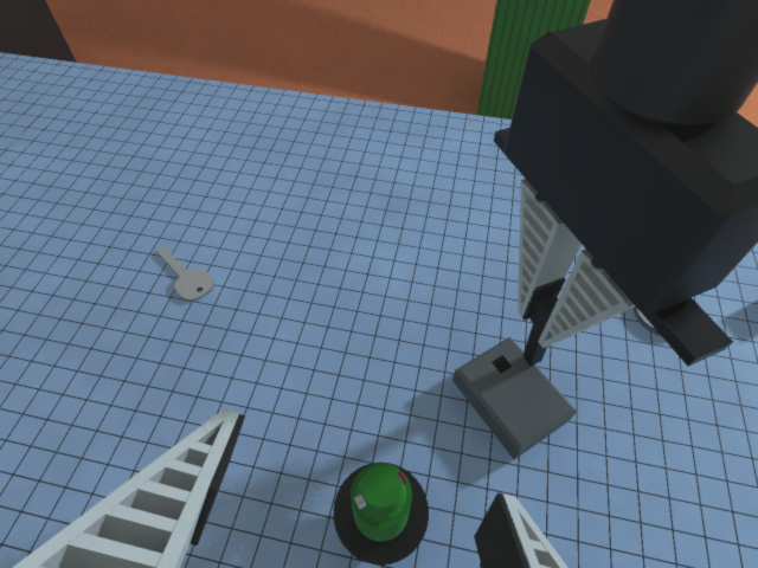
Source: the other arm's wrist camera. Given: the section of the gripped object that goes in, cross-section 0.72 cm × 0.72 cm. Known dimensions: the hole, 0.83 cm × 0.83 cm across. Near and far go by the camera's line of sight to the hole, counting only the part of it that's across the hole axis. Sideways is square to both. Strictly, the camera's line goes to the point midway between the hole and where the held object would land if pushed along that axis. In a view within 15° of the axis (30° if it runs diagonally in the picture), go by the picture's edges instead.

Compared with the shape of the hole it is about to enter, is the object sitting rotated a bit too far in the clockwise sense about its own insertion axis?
Yes
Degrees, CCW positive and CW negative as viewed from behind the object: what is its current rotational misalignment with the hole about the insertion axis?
-9°
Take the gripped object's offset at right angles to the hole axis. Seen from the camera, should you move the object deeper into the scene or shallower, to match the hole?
Shallower
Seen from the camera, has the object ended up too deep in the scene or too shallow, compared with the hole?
Too deep
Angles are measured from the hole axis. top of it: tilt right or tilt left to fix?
right
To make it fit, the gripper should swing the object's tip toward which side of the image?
Left
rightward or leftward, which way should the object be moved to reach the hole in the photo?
leftward
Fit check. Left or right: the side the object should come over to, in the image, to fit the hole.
Left
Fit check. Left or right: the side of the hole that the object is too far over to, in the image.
Right
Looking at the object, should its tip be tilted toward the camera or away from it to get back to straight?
toward
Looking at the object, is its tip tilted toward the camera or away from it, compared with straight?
away
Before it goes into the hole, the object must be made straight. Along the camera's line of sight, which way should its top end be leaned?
Away from the camera
